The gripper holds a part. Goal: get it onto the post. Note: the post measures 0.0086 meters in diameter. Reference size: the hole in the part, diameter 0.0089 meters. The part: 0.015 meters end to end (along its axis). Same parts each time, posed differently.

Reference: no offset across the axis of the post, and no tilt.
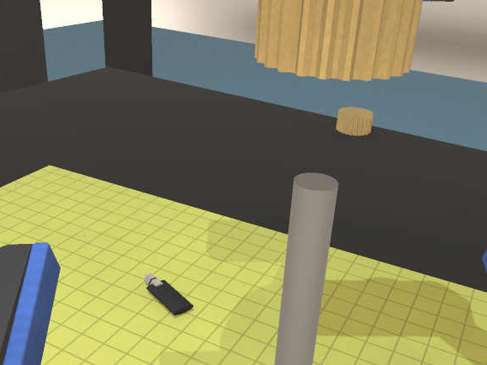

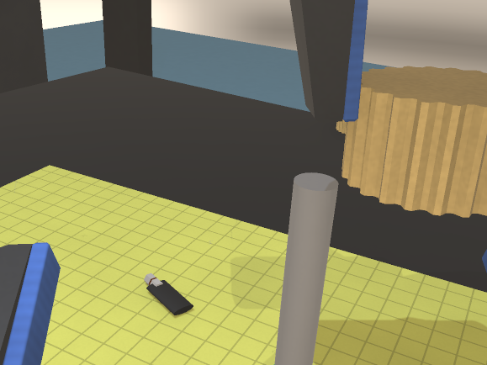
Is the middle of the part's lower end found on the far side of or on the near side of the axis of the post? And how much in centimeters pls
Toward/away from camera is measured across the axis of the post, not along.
1.66 cm to the near side
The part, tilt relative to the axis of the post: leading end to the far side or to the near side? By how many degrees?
2° to the near side
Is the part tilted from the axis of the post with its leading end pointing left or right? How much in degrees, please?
2° right
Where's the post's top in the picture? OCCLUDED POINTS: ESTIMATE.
(316,181)
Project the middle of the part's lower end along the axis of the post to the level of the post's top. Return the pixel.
(417,239)
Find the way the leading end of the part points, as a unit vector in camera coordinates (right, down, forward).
[-0.01, 0.92, 0.40]
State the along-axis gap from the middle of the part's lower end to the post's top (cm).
1.05
